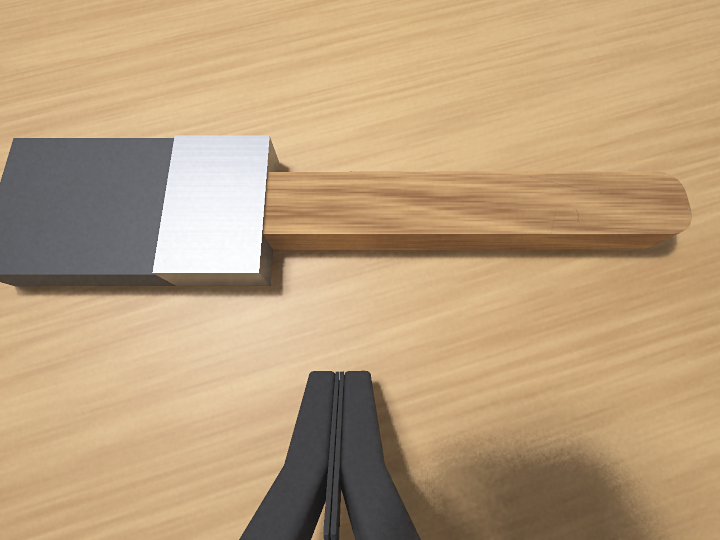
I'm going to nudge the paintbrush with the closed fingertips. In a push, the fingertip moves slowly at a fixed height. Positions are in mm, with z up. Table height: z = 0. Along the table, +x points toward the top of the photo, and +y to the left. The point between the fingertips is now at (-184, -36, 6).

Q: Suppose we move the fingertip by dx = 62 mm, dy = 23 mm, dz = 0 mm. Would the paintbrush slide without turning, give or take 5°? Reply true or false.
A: true

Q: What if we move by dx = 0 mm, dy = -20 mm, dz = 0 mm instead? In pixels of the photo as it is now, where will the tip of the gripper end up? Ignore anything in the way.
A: (421, 386)
